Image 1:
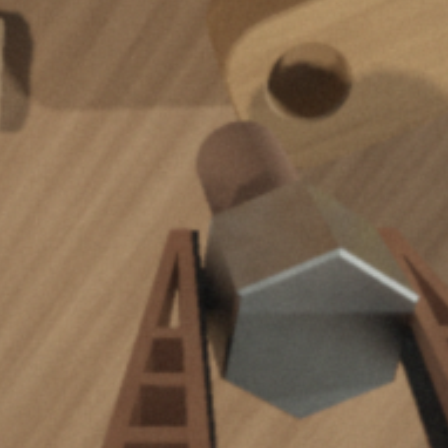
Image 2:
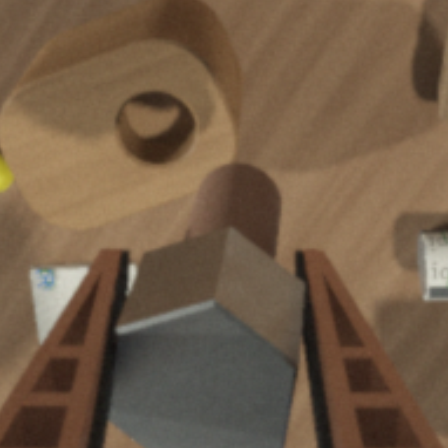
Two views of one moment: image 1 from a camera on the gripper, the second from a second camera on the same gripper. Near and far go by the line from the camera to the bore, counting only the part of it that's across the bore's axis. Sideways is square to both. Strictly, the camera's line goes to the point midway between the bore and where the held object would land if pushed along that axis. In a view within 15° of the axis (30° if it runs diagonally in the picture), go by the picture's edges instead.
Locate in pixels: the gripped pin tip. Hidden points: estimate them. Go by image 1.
[236, 154]

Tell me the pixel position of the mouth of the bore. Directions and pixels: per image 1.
[308, 83]

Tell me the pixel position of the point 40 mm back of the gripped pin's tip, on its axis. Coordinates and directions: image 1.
[305, 308]

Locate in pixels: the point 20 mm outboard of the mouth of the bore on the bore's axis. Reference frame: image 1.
[333, 134]

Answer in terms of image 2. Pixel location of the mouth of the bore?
[156, 129]

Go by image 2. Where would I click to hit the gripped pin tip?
[240, 196]

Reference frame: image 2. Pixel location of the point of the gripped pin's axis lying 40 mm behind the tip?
[206, 360]

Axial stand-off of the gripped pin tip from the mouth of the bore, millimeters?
24.9 mm

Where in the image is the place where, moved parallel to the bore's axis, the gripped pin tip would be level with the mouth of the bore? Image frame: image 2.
[245, 130]

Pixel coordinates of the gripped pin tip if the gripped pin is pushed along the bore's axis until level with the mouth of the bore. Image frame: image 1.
[217, 89]

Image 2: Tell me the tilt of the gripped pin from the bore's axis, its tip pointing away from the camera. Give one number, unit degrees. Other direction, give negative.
-1

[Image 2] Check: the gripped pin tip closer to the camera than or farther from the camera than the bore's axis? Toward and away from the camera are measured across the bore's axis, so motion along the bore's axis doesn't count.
Closer

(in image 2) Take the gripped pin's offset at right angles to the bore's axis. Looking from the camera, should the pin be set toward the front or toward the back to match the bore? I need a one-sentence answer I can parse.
It should be set toward the back.

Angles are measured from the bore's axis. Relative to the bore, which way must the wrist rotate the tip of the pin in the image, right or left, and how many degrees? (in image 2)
Left, 4 degrees

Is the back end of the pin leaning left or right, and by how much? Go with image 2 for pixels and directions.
Left, 4°

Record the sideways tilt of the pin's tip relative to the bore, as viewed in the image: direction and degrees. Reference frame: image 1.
Left, 4°

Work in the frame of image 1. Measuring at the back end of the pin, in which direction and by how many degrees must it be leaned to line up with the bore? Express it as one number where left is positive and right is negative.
+4°

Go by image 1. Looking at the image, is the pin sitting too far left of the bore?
Yes
